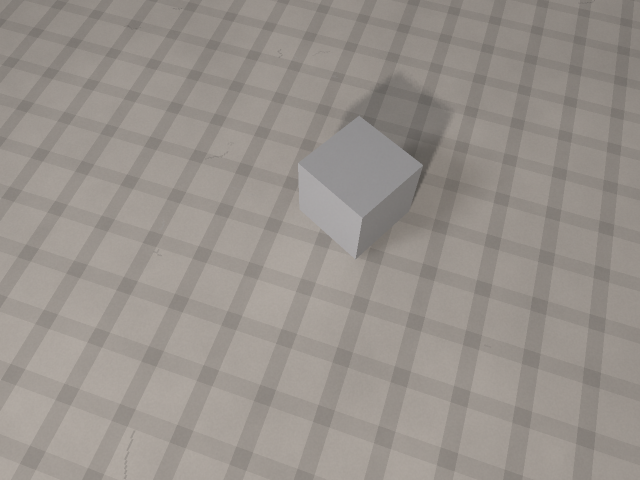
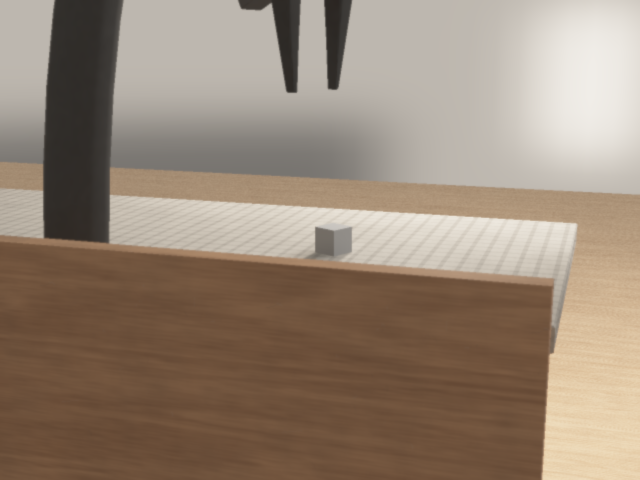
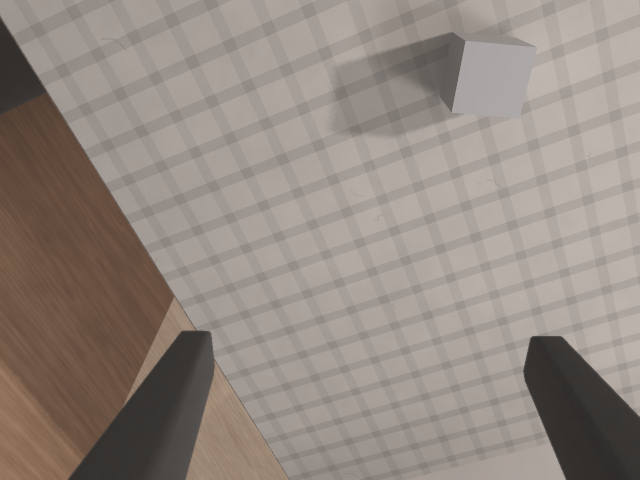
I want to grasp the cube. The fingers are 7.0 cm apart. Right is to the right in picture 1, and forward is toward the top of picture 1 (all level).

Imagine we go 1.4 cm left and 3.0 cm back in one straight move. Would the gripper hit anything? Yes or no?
No
